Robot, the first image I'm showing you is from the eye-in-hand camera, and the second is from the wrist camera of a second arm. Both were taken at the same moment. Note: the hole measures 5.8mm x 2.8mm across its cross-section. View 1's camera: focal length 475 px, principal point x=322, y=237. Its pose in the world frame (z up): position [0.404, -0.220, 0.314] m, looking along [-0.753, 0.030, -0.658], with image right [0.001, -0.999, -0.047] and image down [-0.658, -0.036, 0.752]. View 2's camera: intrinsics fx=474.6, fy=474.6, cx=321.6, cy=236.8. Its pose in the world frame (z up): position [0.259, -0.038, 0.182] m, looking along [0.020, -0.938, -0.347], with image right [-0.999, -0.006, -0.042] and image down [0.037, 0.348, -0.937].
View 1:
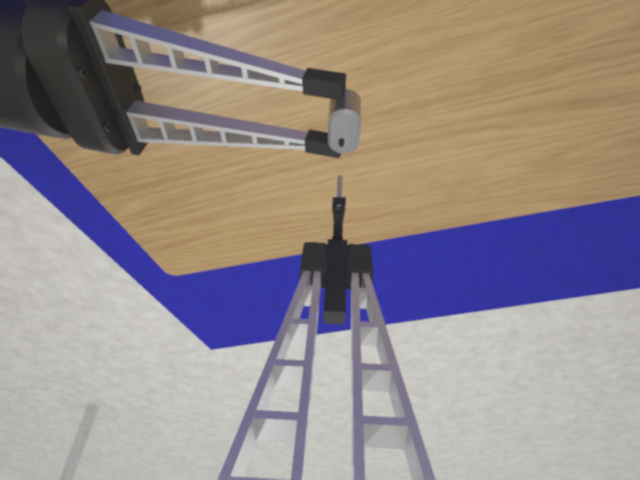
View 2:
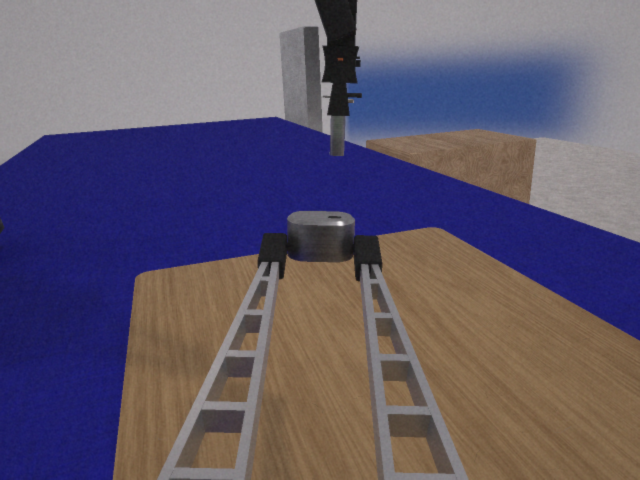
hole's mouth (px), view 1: x=341, y=142
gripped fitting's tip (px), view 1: x=340, y=178
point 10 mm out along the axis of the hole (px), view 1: x=340, y=156
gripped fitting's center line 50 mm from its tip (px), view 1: x=336, y=268
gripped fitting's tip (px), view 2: x=336, y=155
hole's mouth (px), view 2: x=334, y=217
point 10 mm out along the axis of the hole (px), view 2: x=335, y=193
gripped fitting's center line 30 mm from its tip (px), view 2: x=339, y=72
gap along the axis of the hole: 25.1 mm
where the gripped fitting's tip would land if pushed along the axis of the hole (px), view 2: x=334, y=217
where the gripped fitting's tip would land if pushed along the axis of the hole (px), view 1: x=341, y=142
